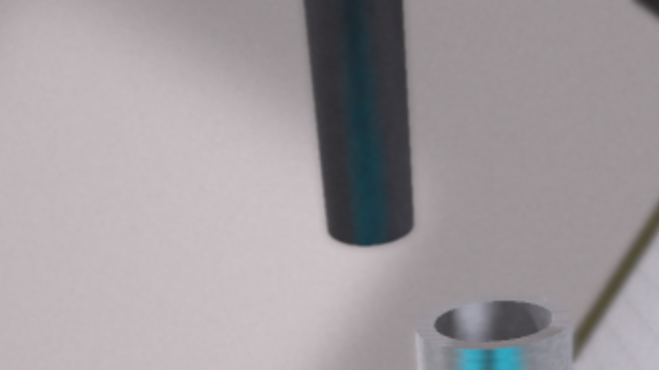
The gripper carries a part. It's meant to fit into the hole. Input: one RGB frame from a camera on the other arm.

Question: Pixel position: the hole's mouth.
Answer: [494, 319]
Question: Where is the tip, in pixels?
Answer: [371, 225]
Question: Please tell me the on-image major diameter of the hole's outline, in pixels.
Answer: 119 px
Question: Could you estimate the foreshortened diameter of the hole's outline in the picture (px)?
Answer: 40 px
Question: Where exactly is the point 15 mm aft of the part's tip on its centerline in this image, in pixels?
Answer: [359, 75]
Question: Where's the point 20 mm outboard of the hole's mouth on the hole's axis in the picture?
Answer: [483, 112]
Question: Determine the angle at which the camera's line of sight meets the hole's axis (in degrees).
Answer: 70.4°
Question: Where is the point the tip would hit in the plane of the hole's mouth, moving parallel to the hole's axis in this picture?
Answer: [378, 317]
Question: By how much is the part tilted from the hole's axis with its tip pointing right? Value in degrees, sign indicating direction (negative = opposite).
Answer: -1.0
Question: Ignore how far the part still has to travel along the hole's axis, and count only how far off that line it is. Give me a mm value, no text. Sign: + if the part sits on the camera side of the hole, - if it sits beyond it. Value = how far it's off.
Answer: -3.7
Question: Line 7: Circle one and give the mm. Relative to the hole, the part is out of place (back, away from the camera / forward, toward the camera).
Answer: Back, away from the camera, 3.7 mm
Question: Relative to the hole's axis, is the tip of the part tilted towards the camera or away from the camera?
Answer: Away
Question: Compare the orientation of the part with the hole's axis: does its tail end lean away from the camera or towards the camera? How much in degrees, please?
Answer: Towards, 15.6°
